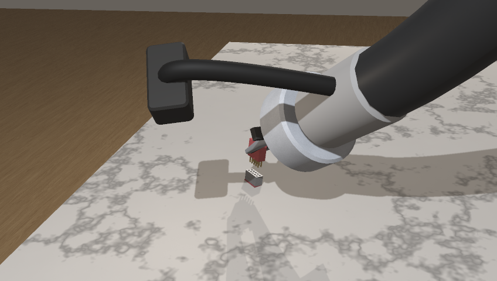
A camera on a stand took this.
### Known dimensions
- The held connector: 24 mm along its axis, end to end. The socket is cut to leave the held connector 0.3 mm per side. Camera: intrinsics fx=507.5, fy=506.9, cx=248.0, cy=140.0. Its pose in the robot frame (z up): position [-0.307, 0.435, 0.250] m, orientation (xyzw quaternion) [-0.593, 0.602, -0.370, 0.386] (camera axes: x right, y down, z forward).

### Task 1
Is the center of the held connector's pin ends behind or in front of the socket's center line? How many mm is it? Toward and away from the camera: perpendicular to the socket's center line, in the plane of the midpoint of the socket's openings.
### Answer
Can't tell exactly from this view: probably between 6 mm in front and 5 mm behind. A closer look or another angle would help.
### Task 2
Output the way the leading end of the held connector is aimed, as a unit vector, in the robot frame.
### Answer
[-0.08, 0.13, -0.99]
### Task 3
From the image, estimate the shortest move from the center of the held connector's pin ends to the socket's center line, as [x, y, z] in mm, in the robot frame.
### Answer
[0.0, 0.0, 0.0]
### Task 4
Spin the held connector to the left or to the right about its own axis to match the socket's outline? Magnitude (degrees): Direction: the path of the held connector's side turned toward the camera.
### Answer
Unclear from this view: probably between 16° left and 14° right. I'd look again from closer, or from another side.
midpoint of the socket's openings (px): [254, 172]
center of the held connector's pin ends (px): [255, 164]
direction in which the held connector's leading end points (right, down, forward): [-0.11, 0.93, 0.35]
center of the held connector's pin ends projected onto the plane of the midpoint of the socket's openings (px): [254, 172]
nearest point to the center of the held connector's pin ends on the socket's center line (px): [255, 164]
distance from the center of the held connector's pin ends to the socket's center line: 0 mm
